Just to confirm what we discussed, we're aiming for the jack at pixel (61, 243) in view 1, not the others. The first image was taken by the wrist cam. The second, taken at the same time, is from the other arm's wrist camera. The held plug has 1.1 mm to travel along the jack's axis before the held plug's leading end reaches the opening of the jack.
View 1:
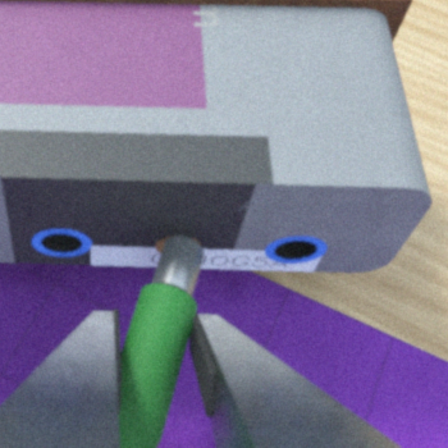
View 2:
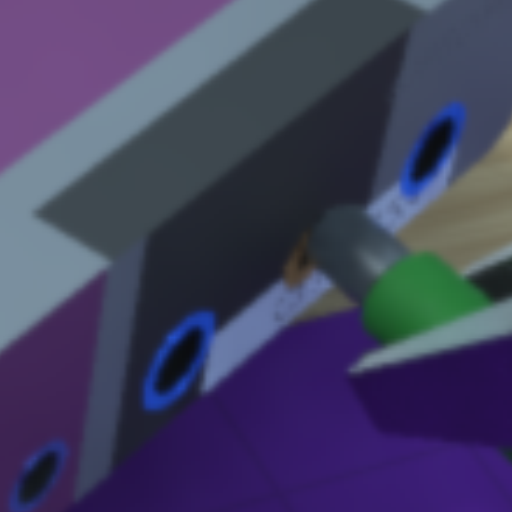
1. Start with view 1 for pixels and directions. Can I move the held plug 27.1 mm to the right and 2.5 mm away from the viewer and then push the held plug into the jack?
Not yet. That move goes the wrong way. Tilt the held plug's tail end 17° to the right and 4° away from the viewer, pivoting on its tip. Shift the held plug 27.1 mm to the left and 2.5 mm away from the viewer. Then push it straight in.
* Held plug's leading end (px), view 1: [185, 243]
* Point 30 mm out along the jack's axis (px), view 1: [54, 377]
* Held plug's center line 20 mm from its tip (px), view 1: [161, 325]
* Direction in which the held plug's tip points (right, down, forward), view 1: [0.33, -0.74, 0.58]
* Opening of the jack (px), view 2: [179, 360]
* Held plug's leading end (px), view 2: [328, 229]
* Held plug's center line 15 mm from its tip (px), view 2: [408, 299]
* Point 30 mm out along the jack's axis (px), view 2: [392, 492]
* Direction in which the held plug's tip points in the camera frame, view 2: [-0.48, -0.63, 0.61]
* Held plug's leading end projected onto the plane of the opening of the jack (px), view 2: [321, 225]
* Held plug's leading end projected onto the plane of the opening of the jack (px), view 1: [185, 239]
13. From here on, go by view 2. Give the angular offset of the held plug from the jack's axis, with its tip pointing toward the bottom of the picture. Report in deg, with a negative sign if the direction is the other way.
-10
